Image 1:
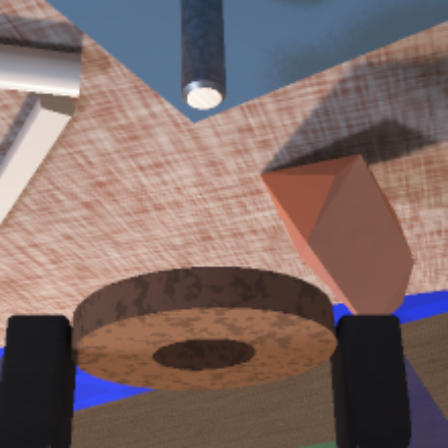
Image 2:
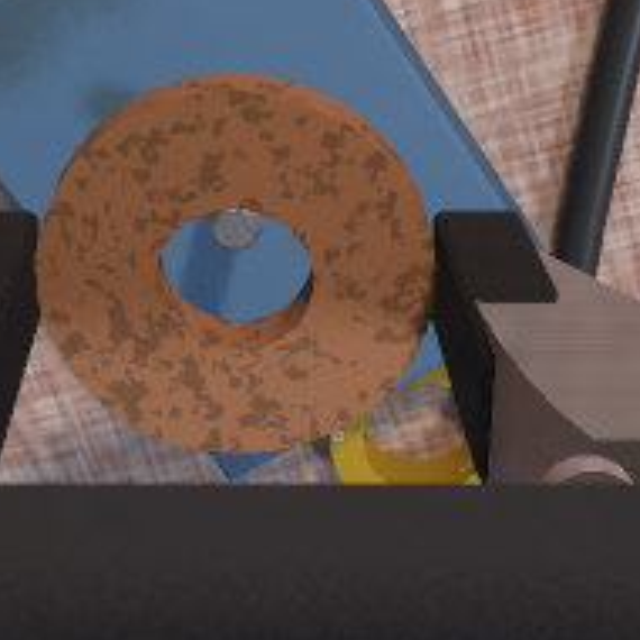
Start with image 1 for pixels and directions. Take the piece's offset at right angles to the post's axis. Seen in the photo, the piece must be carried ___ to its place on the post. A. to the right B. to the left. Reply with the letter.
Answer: A

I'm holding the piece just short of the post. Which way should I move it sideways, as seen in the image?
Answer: Right.

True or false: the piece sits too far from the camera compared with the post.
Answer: True
